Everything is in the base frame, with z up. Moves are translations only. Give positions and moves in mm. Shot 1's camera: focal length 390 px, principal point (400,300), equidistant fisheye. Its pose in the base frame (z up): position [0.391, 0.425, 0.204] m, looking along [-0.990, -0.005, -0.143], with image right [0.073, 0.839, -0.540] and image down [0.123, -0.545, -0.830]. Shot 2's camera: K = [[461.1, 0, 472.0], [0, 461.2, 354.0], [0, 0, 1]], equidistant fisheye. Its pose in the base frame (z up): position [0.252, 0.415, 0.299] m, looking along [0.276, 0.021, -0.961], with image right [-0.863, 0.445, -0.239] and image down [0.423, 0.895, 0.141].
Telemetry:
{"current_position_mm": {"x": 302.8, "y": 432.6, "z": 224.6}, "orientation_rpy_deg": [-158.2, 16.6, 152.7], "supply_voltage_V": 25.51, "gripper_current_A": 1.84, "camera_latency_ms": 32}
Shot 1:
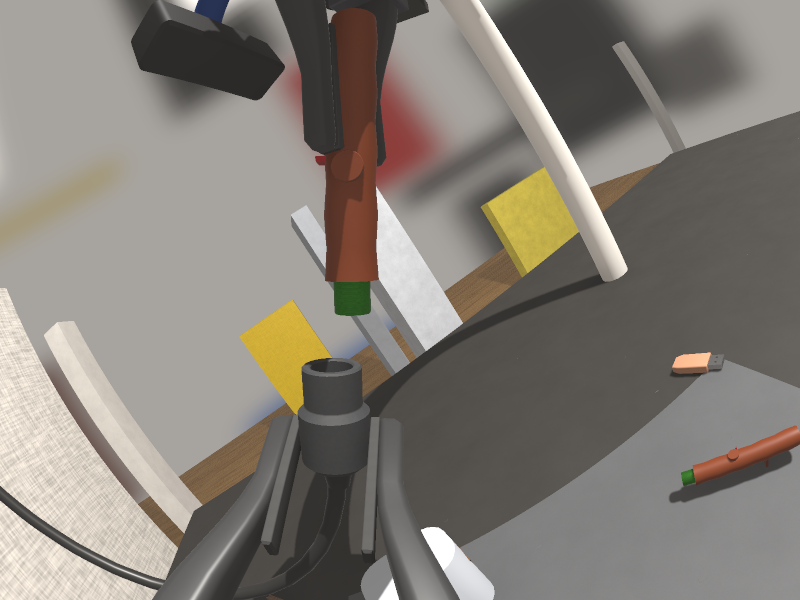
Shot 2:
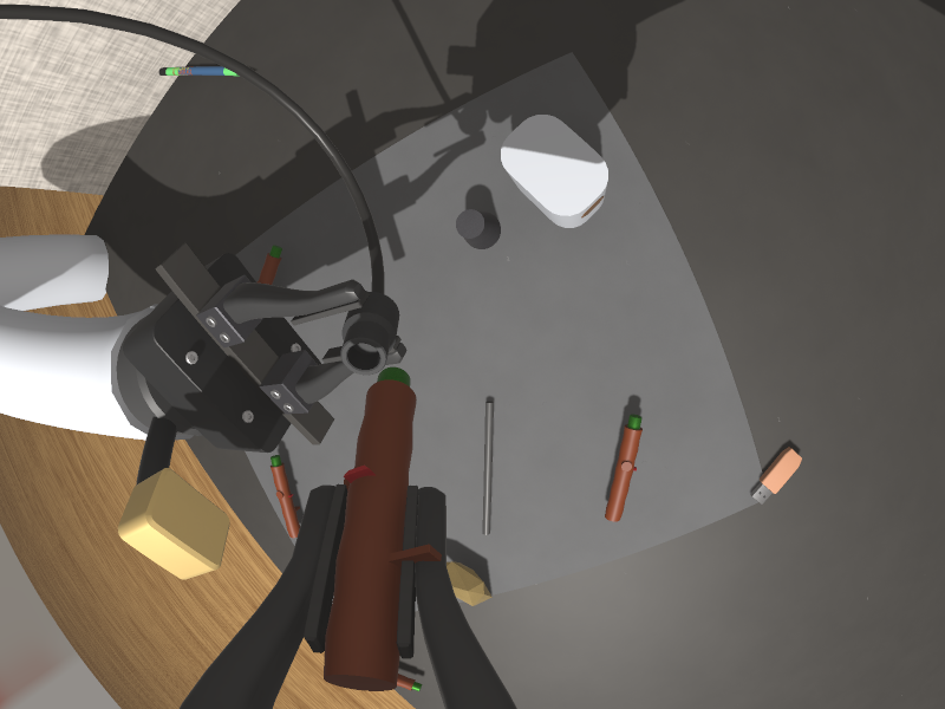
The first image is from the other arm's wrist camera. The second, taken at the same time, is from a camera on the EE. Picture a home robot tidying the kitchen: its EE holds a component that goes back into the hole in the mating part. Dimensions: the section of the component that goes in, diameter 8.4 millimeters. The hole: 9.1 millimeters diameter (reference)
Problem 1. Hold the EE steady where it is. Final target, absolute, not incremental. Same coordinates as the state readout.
{"x": 302.8, "y": 432.6, "z": 224.6}
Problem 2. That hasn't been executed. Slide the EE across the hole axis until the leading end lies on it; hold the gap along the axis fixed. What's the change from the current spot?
{"x": 8.5, "y": -3.7, "z": 2.4}
